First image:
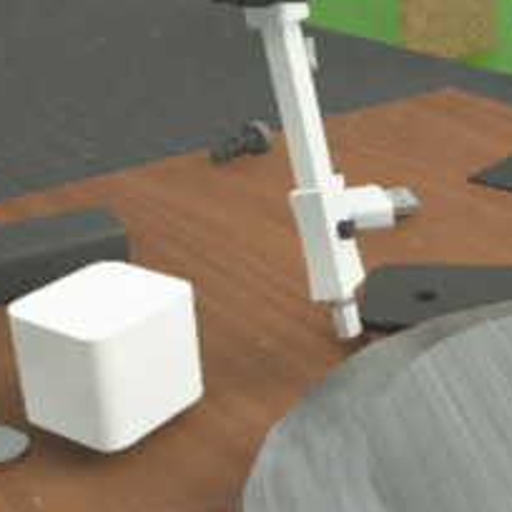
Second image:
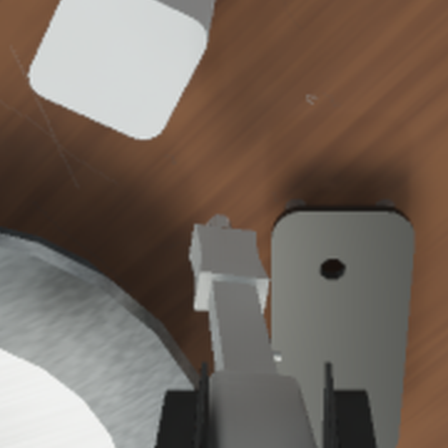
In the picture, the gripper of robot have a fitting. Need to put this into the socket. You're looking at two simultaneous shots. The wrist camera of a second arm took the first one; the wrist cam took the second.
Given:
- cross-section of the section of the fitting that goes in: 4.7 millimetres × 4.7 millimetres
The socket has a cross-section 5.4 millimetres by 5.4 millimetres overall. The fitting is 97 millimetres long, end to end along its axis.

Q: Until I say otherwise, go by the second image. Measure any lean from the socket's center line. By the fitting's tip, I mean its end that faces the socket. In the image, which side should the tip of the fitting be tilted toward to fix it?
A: Right
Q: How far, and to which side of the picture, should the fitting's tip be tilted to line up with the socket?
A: 7° to the right
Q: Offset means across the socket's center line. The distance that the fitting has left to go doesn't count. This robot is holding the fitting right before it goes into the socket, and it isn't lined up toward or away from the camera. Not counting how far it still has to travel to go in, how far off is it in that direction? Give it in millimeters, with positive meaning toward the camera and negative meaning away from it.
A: +14 mm
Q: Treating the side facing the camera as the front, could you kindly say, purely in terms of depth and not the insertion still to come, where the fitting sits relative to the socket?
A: In front of it
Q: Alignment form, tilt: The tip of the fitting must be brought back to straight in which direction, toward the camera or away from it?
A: The tip must be brought back 11° toward the camera.
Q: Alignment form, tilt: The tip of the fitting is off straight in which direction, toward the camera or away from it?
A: The tip is off straight by 11° away from the camera.
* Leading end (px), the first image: (349, 333)
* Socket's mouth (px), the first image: (424, 296)
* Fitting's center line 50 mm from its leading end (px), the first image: (297, 104)
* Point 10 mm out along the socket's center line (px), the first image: (423, 257)
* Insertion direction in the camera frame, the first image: [-0.01, 0.93, 0.36]
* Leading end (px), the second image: (219, 225)
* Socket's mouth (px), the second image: (332, 269)
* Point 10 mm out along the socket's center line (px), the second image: (335, 297)
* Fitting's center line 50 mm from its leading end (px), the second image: (240, 341)
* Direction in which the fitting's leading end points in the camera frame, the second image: [-0.14, -0.20, 0.97]
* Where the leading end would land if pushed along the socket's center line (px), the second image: (220, 215)
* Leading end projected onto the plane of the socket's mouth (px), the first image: (349, 348)
